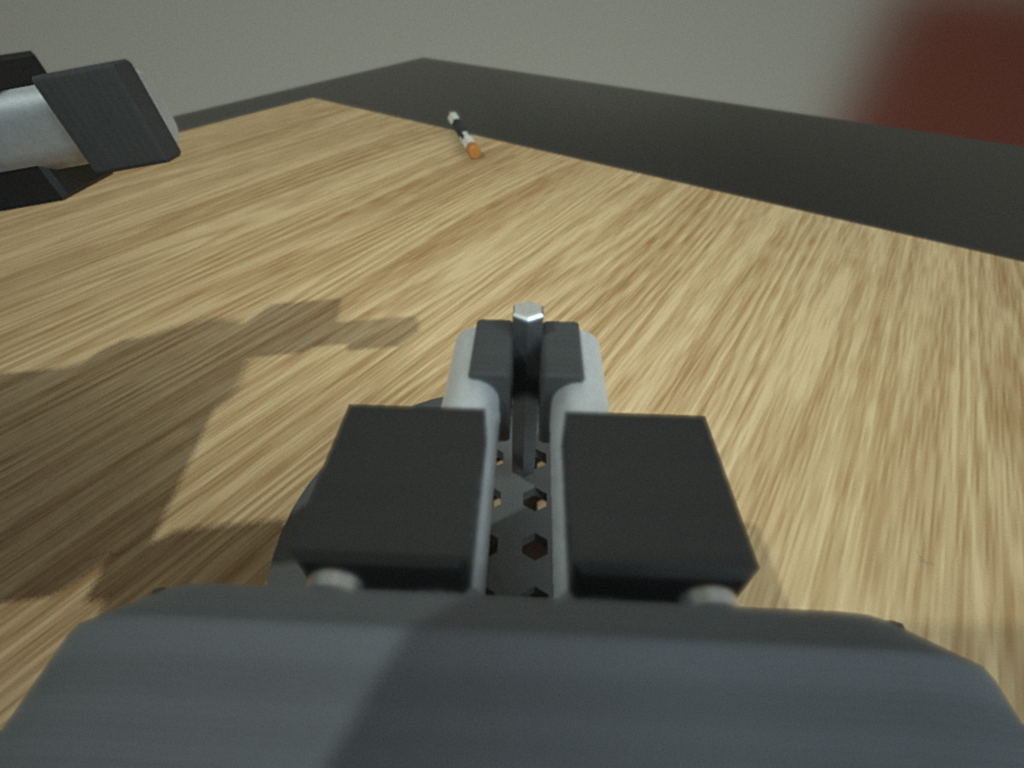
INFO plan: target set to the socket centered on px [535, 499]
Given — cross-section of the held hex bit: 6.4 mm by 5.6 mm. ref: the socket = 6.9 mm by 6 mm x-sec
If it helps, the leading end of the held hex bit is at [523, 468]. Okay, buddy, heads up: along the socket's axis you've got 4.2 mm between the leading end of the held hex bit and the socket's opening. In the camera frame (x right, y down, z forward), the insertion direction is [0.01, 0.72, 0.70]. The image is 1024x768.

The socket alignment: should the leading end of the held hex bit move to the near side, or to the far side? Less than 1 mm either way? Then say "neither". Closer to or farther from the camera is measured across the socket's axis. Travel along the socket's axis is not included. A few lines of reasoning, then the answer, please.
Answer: Lower end at [523, 468], socket at [535, 499]
Gap along the axis ≈ 4.2 mm
Pushed straight in, it lands at [523, 477]
Its miss has a component of 20.7 px to the far side
Scale that way ≈ 3.38 px/mm
Offset = 20.7 / 3.38 = 6.1 mm
Final answer: near side
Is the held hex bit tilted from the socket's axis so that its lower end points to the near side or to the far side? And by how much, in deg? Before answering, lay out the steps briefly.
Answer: If it were straight, the held hex bit would be seen about 35° from end-on
It's seen about 37° from end-on
Its rear end leans 37 - 35 = 2° to the far side, so its lower end points to the near side
Final answer: 2° to the near side
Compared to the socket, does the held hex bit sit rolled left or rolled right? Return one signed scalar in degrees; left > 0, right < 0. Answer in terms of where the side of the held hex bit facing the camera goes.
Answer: 0
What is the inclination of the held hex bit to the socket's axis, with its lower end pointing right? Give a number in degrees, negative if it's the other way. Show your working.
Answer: Lower end at [523, 468]
30 mm back along its center line: [525, 380]
If it were straight, that would be at [524, 383]
The difference has a component of 1.1 px right
At about 4.81 px/mm, that's 1.1 / 4.81 = 0.2 mm
Its rear end leans asin(0.2 / 30) = 0° that way
Final answer: 0
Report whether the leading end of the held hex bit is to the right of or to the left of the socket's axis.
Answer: left
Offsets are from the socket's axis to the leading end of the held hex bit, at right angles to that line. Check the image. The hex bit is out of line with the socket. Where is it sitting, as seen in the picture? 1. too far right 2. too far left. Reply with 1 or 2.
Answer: 2
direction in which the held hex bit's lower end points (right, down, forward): [0.00, 0.73, 0.68]
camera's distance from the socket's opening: 11.9 cm
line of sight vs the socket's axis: 32°
